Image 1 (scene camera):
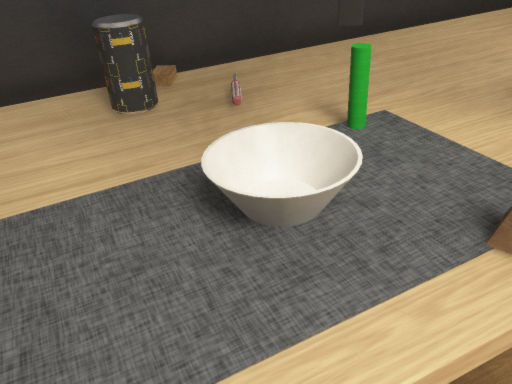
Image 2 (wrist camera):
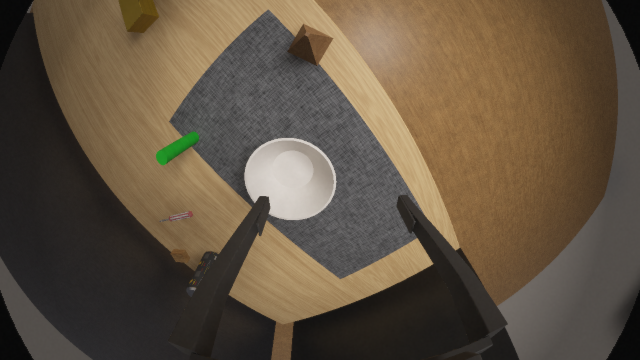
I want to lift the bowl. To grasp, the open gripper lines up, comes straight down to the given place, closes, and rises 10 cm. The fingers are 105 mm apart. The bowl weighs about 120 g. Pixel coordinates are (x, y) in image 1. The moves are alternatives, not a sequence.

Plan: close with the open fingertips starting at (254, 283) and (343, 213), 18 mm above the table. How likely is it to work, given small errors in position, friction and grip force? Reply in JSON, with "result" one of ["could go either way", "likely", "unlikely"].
{"result": "unlikely"}

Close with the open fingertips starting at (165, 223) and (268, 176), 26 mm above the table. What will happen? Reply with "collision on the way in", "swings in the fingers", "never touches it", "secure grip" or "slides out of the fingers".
swings in the fingers
